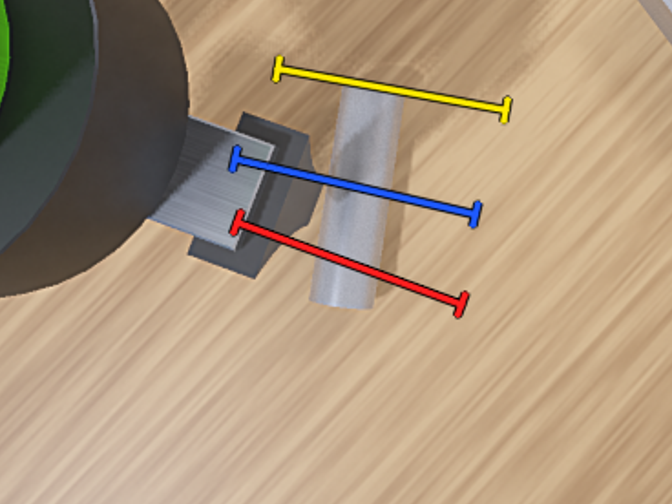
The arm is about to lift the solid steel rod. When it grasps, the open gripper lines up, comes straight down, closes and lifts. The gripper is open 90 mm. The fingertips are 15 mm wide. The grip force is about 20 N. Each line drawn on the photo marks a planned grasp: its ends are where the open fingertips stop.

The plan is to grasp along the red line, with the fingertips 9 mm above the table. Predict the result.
It's held firmly, and lifts cleanly.
